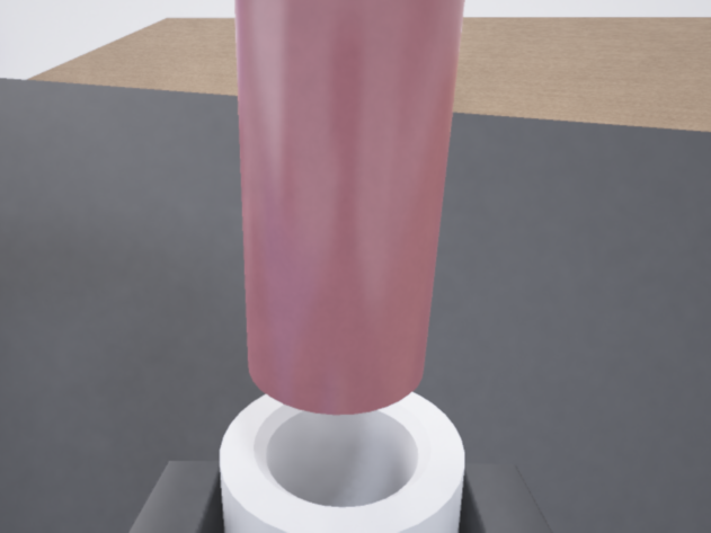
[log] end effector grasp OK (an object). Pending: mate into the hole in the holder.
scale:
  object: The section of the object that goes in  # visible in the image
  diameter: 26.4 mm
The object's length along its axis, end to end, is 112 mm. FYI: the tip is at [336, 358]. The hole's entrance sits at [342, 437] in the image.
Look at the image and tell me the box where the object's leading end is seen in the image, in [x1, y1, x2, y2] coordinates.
[248, 319, 423, 414]
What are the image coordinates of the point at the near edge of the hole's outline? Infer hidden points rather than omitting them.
[342, 496]
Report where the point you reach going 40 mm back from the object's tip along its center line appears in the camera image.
[346, 75]
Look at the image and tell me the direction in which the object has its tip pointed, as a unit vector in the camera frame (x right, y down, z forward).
[-0.04, 0.94, 0.33]
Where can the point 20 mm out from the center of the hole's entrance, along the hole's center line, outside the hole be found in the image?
[343, 332]
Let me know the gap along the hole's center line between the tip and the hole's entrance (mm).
18.3 mm
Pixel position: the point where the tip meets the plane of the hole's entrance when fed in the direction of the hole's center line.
[335, 459]
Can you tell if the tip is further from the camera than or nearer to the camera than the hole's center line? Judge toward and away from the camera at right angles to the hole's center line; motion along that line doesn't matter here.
nearer
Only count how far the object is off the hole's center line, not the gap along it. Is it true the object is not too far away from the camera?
Yes
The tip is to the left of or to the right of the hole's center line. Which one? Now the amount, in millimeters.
left, 1.1 mm
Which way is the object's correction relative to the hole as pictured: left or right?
Right
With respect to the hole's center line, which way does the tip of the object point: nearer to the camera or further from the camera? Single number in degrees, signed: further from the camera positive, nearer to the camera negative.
4
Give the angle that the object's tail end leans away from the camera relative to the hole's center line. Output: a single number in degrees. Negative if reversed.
-4
